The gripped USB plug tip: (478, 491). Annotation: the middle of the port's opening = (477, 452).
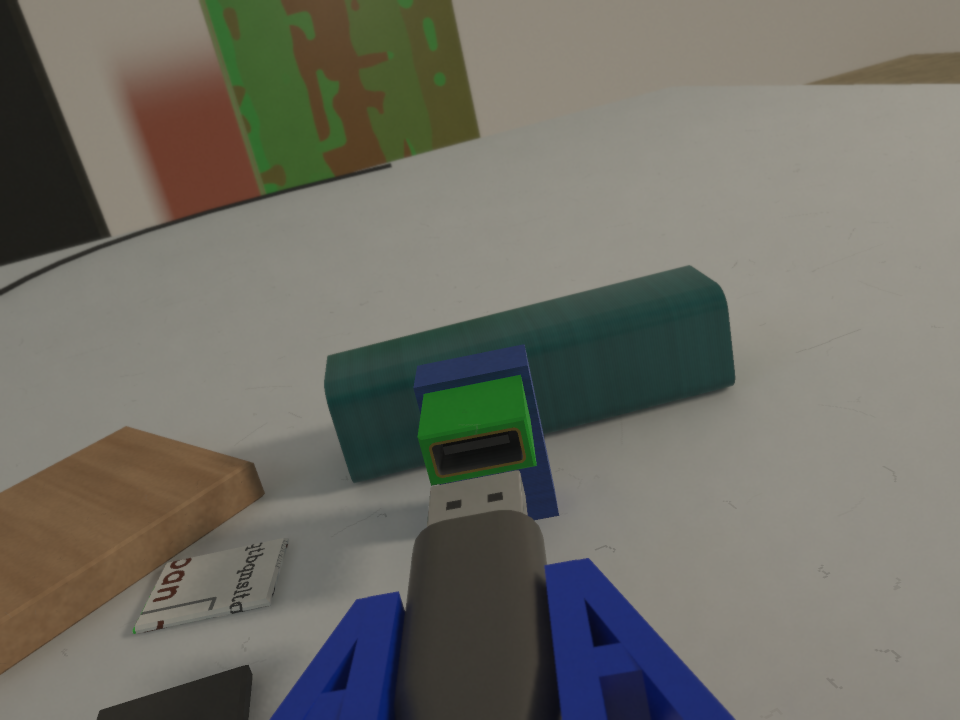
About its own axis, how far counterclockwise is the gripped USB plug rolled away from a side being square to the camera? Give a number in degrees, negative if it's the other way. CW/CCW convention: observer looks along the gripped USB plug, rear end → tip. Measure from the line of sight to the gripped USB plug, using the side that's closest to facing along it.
12
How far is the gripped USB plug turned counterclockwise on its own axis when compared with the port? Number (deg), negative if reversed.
0
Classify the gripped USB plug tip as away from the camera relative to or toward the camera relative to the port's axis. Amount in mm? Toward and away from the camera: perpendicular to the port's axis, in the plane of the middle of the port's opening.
0.3 mm away
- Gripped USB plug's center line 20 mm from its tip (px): (478, 589)
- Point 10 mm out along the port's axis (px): (477, 490)
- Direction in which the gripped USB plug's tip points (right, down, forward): [0.00, -0.38, 0.93]
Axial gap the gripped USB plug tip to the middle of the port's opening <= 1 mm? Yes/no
No
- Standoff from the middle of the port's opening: 10.0 mm
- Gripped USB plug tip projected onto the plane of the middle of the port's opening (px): (478, 454)
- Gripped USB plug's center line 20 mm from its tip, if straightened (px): (478, 589)
